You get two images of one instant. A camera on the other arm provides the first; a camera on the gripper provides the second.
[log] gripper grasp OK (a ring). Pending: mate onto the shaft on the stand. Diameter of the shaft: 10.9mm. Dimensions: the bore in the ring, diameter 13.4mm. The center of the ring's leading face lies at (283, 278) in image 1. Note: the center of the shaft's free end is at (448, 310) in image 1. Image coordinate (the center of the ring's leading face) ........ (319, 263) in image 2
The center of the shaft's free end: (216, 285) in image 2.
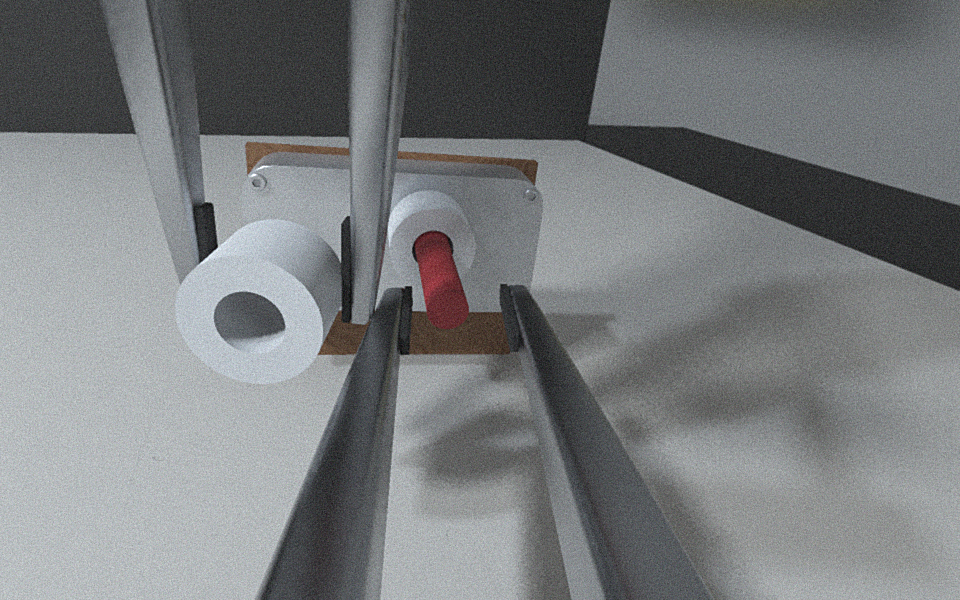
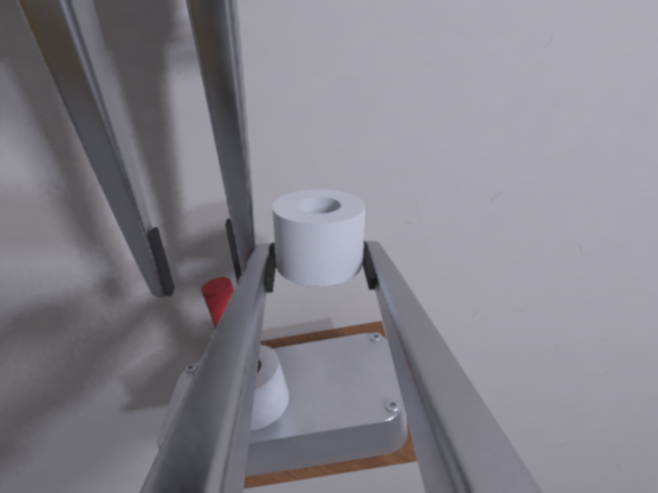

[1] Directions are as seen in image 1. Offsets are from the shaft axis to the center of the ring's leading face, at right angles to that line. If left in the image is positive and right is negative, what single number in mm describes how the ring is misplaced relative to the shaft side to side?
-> +38 mm
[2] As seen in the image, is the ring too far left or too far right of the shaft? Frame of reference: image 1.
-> Too far left
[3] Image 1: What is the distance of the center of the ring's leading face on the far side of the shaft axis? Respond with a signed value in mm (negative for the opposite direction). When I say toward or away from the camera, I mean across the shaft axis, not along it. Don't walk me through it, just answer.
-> -13
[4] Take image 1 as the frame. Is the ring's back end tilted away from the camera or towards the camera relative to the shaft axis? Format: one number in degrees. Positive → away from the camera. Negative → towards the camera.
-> 0
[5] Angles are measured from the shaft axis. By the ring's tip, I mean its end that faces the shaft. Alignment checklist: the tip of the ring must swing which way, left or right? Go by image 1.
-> left
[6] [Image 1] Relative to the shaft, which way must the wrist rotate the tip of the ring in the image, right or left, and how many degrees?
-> Left, 10 degrees
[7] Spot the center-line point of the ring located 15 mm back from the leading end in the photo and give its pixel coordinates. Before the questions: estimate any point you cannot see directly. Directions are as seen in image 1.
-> (259, 310)
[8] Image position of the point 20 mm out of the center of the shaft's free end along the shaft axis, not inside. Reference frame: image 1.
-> (458, 353)
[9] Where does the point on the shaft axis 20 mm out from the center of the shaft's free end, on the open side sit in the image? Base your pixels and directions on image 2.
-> (198, 236)
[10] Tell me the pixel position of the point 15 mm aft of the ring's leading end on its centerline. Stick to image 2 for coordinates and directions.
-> (318, 220)
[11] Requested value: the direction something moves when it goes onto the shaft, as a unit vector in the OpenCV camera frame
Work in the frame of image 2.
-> [0.16, 0.87, 0.46]
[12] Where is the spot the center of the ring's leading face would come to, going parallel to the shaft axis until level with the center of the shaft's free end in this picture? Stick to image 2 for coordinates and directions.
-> (323, 285)
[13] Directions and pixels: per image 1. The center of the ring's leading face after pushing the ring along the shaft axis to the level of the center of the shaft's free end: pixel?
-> (288, 263)
